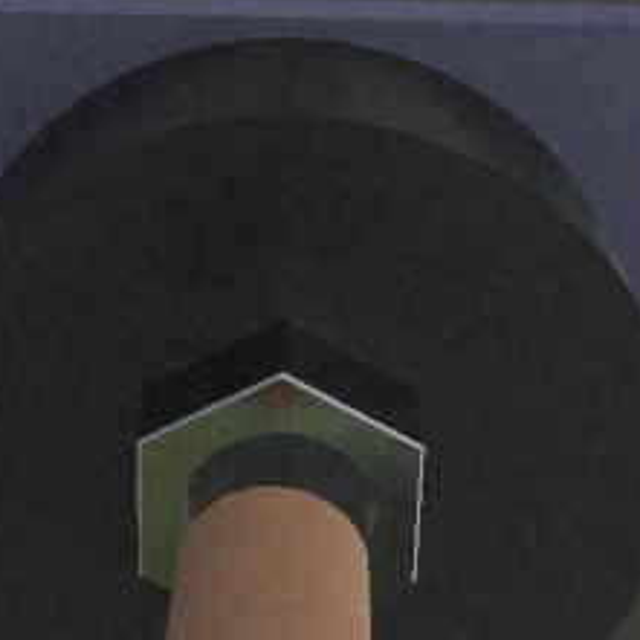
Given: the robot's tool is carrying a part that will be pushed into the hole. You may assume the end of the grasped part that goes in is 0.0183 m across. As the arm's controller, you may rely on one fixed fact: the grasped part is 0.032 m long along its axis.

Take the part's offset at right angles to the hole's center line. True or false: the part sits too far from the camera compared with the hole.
False
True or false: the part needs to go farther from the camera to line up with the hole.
True
